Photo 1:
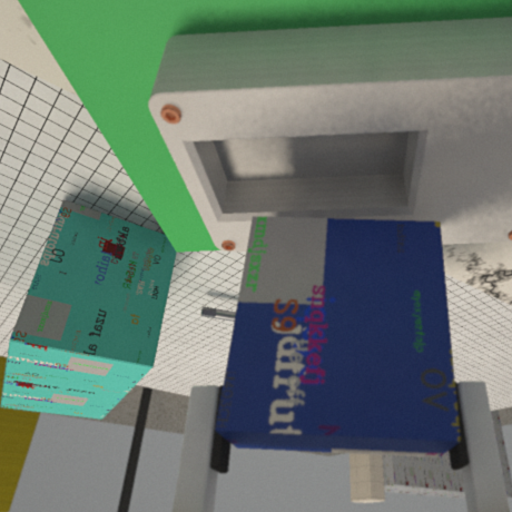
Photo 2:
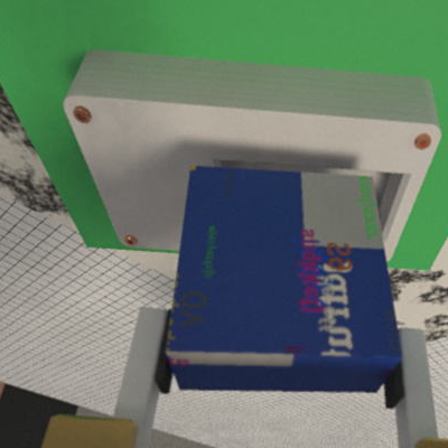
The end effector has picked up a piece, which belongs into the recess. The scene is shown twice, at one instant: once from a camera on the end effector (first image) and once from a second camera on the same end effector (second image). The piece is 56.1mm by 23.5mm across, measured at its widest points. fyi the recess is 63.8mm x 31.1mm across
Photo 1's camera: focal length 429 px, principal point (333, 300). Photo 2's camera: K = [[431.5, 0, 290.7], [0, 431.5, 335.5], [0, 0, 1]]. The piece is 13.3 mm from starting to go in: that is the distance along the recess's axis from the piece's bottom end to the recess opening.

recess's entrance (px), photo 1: (310, 181)
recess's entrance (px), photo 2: (308, 204)
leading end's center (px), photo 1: (345, 242)
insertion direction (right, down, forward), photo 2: [0.04, -0.87, 0.49]
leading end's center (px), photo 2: (280, 199)
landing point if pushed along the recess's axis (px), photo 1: (344, 210)
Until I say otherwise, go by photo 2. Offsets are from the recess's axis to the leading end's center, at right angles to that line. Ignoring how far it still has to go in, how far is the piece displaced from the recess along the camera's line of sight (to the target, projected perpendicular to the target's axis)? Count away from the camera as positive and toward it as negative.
-14.3 mm
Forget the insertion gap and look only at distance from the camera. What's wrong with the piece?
Too close to the camera.
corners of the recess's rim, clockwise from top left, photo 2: (219, 163), (404, 177), (382, 238), (225, 227)
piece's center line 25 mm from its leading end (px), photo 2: (281, 259)
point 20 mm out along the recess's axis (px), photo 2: (307, 245)
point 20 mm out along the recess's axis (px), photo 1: (309, 233)
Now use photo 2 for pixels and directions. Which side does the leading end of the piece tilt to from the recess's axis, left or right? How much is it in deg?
left, 3 degrees
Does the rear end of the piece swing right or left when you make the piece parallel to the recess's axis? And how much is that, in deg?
left, 3 degrees
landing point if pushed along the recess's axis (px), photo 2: (282, 172)
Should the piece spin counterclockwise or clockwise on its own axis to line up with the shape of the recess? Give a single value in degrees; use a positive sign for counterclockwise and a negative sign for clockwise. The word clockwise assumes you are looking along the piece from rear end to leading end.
2
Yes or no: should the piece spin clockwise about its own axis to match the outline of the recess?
no
